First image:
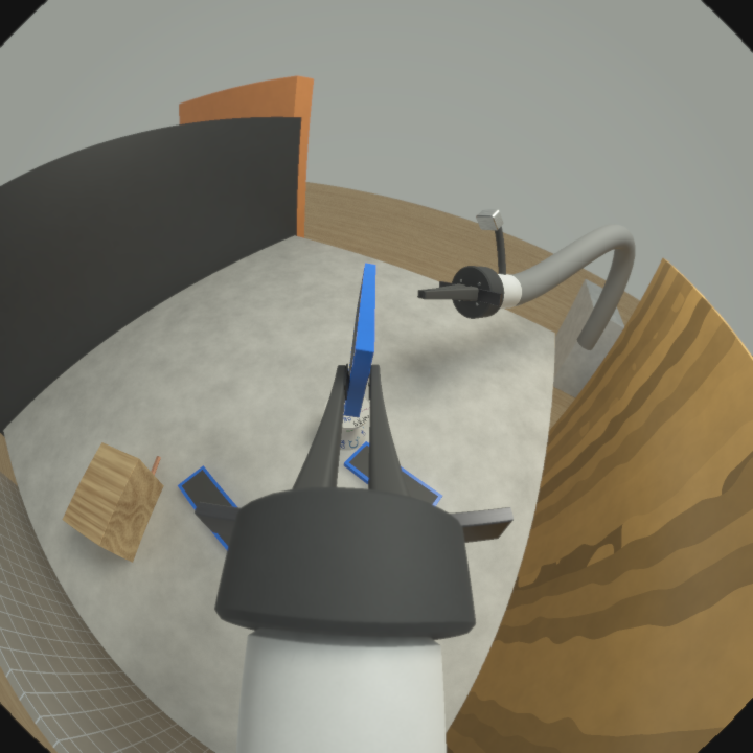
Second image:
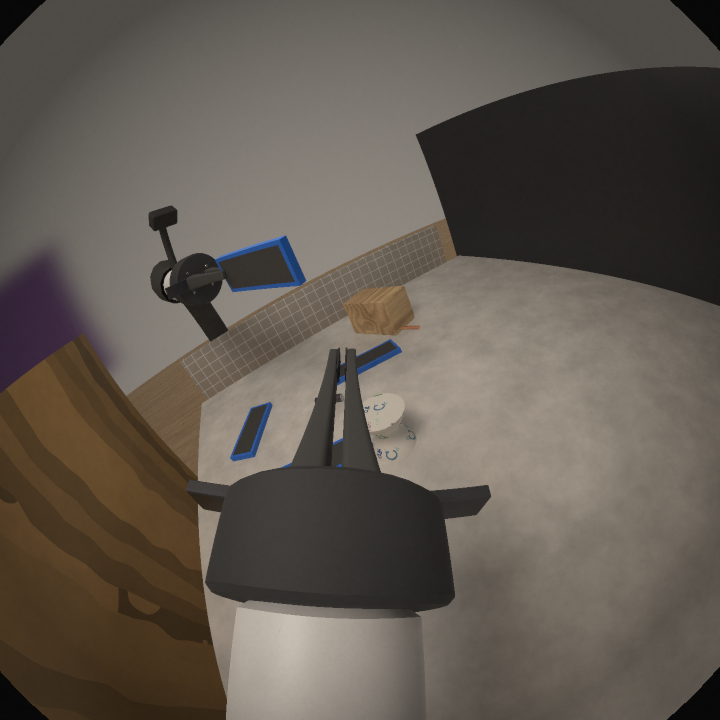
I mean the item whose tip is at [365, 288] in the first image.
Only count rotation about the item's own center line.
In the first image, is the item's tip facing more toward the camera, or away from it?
away
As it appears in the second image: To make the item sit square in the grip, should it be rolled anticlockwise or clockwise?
clockwise
